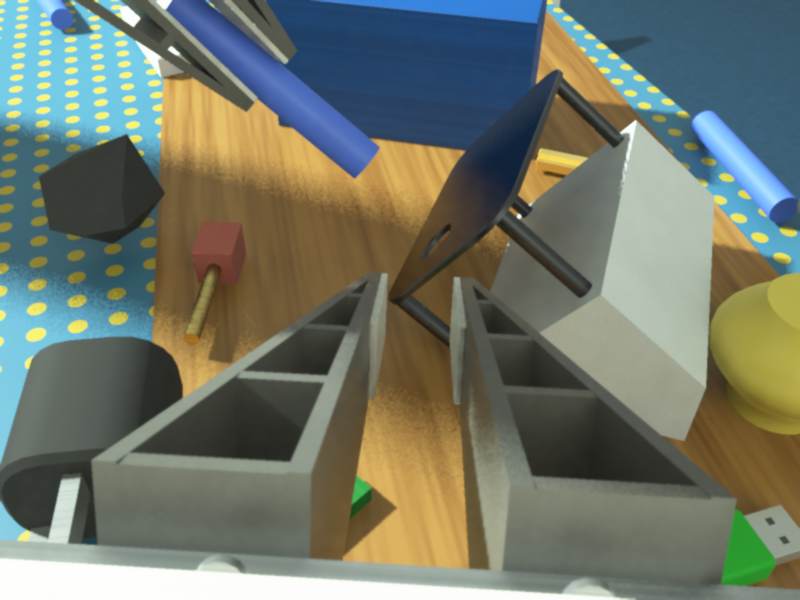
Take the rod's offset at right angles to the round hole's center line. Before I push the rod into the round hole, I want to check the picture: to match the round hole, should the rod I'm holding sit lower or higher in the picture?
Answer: lower

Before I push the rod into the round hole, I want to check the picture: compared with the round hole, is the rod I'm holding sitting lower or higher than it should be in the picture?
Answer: higher

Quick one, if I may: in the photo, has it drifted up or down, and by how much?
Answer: Up, 4.1 mm
